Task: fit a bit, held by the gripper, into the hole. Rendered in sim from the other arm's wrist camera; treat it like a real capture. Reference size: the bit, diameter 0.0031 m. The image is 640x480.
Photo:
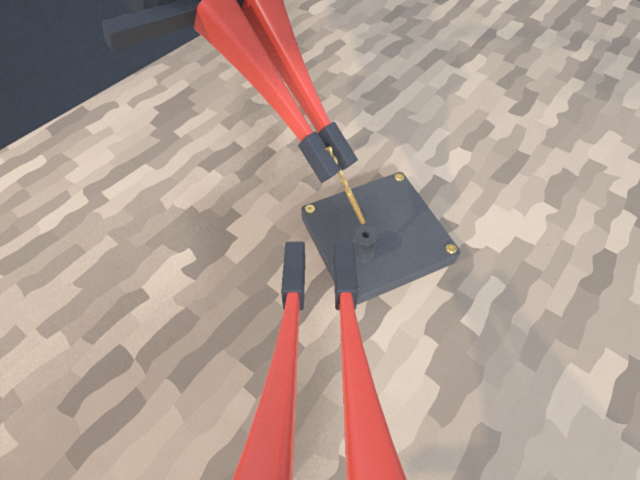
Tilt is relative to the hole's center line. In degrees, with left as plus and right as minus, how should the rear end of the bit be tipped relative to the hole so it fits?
-21.5°
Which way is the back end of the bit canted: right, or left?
It's canted left.
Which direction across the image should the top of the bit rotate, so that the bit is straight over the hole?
Right
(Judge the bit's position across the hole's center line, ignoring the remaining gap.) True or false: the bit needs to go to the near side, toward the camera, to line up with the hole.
True
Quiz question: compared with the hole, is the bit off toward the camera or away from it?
Away from it
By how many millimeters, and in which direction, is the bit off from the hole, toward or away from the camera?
2 mm away from the camera
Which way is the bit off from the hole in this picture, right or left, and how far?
Left, 3 mm
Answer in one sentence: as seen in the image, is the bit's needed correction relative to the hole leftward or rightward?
Its needed correction is rightward.
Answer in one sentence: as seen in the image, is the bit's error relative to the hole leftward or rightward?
Its error is leftward.
